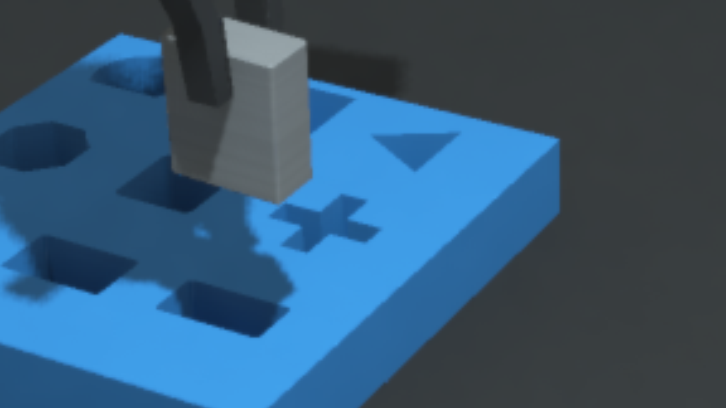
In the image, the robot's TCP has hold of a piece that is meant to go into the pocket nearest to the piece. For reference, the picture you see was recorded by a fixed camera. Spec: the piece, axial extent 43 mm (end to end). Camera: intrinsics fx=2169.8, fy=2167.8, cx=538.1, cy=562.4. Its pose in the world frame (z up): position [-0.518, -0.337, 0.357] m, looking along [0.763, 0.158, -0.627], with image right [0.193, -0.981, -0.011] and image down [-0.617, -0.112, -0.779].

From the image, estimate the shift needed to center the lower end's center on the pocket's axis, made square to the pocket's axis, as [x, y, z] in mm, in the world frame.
[7.0, 13.3, 0.0]

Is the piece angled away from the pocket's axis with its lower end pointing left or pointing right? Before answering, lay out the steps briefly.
Lower end at (242, 176)
30 mm back along its center line: (235, 80)
If it were straight, that would be at (231, 78)
The difference has a component of 4.0 px right
At about 3.66 px/mm, that's 4.0 / 3.66 = 1.1 mm
Its tail end leans asin(1.1 / 30) = 2° that way, so its lower end points left
Final answer: left

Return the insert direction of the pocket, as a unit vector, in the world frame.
[0.00, 0.00, -1.00]

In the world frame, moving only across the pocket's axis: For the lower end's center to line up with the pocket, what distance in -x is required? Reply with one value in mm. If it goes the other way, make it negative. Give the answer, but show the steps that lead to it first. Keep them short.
Move right ≈ -10.0 mm, along [0.35, -0.94, 0.00]
Move away from the camera ≈ 11.3 mm, along [0.94, 0.35, 0.00]
x: -10.0 × 0.35 + 11.3 × 0.94 = 7.1 mm
Final answer: -7.1

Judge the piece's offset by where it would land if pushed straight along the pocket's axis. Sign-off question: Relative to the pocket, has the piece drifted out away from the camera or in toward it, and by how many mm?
In toward the camera, 11.3 mm

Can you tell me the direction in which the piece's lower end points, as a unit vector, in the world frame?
[0.01, 0.04, -1.00]

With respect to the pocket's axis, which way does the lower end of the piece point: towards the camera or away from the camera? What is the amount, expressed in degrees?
away, 2°

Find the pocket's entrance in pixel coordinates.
(222, 308)

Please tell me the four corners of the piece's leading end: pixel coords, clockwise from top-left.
(174, 172), (207, 147), (310, 179), (278, 205)

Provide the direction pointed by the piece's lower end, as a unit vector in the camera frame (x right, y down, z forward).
[-0.03, 0.77, 0.64]

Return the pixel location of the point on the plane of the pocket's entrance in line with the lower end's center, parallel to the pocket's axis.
(258, 325)
